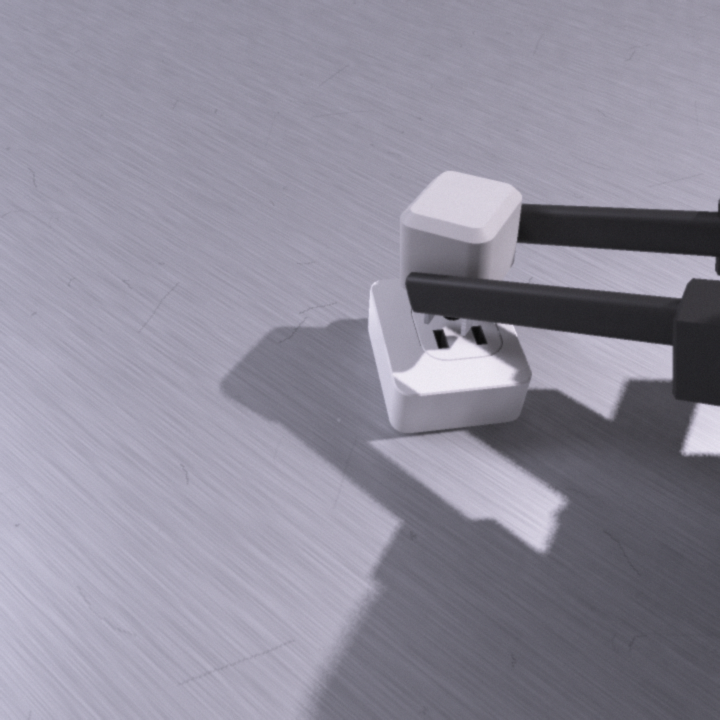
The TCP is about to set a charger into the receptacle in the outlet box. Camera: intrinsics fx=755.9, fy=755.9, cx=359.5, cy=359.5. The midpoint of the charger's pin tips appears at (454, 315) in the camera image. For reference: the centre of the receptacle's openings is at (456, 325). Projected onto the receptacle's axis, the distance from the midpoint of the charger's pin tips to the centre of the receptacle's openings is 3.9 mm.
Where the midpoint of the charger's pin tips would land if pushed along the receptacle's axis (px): (453, 324)
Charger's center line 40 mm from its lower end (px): (461, 208)
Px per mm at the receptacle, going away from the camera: 2.1
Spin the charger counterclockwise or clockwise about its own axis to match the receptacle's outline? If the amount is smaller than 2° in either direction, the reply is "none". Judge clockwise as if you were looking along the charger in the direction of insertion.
Counterclockwise
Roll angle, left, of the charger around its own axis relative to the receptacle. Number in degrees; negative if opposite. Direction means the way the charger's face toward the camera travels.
38
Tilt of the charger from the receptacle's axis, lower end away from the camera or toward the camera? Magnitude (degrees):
Toward, 5°
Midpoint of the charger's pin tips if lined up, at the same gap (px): (457, 317)
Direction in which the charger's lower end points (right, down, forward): [0.03, 0.74, 0.67]
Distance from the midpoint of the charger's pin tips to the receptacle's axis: 1.1 mm
